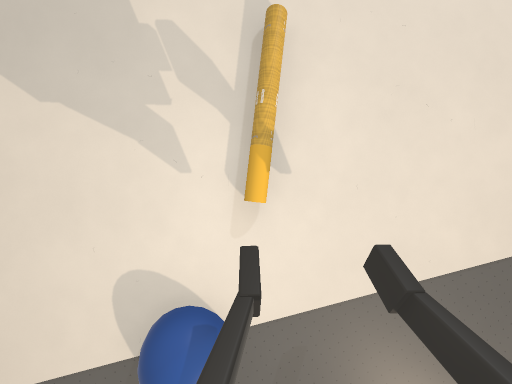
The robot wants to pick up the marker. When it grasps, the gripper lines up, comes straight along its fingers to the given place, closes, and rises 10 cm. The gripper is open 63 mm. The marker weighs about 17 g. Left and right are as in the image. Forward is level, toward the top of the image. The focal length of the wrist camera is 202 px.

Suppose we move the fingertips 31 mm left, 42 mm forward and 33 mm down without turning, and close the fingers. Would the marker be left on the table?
No
